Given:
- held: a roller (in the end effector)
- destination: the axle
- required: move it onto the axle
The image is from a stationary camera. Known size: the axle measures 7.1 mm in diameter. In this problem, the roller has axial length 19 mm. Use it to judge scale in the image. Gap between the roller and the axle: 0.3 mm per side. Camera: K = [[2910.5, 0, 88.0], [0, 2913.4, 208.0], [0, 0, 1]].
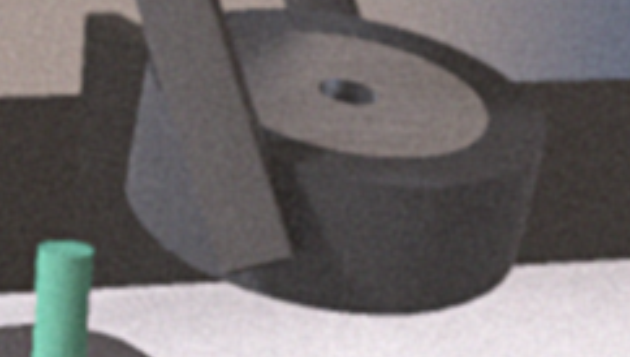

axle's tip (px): [66, 249]
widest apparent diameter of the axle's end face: 54 px
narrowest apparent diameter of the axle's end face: 15 px
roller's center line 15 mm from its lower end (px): [342, 116]
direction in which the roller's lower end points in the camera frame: [-0.16, 0.88, 0.45]
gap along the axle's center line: 5.9 mm
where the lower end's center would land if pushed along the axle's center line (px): [316, 263]

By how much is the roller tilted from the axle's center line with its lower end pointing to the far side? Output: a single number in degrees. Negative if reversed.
12

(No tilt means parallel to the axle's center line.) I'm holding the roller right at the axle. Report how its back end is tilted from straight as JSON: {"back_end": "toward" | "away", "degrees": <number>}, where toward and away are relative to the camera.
{"back_end": "toward", "degrees": 12}

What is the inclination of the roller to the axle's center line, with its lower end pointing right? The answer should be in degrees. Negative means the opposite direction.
-6

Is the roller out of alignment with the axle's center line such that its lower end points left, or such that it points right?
left

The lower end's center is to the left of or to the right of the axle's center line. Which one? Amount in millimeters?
right, 32.7 mm

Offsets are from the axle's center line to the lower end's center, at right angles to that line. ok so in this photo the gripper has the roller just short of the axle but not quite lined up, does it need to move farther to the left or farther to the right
farther to the left
